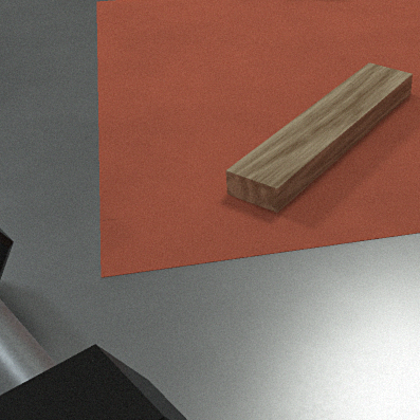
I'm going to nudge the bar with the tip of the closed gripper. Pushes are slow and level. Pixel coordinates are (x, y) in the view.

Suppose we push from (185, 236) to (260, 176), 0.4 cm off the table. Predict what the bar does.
It slides along with almost no turn.
